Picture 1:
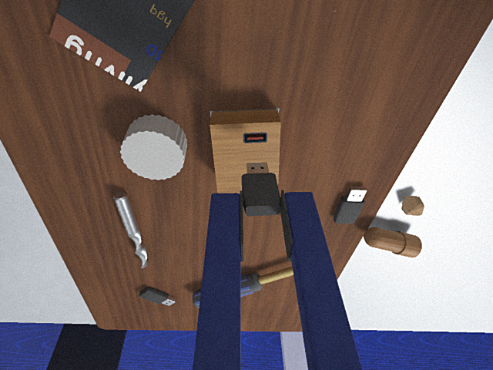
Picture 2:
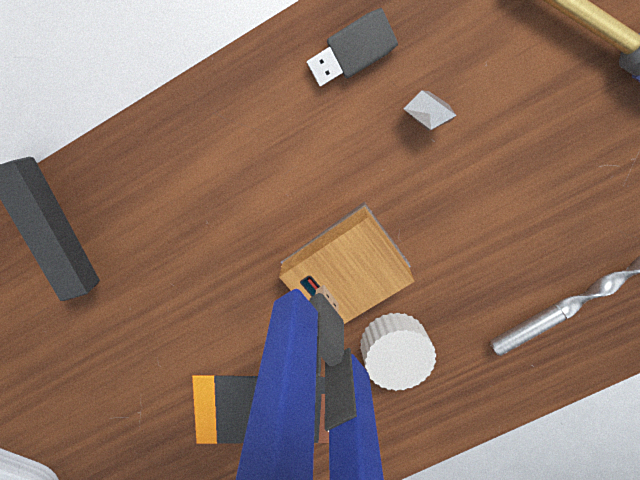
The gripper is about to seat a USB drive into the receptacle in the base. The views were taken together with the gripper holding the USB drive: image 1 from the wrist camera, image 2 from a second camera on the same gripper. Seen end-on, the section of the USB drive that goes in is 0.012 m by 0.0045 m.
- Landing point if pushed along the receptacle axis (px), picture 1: (255, 150)
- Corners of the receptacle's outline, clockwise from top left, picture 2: (301, 282), (309, 276), (325, 294), (316, 300)
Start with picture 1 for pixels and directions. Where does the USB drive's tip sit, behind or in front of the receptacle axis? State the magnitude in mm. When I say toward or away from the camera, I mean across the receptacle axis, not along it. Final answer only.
Behind, 8.8 mm
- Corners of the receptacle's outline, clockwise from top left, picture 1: (244, 134), (265, 133), (265, 141), (244, 142)
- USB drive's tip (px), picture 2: (327, 296)
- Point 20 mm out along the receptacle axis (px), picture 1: (257, 156)
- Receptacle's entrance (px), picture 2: (313, 288)
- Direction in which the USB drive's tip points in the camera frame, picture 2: [0.04, -0.37, 0.93]
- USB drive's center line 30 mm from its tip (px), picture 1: (261, 199)
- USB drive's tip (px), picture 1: (256, 165)
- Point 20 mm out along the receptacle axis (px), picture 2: (311, 310)
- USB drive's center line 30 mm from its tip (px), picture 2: (325, 335)
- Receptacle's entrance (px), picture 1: (255, 137)
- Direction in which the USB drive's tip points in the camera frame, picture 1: [-0.05, -0.61, 0.79]
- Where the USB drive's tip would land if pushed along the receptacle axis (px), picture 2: (327, 279)
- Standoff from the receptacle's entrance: 16.4 mm
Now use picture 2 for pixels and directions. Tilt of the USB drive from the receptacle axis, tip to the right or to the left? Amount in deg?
Right, 1°
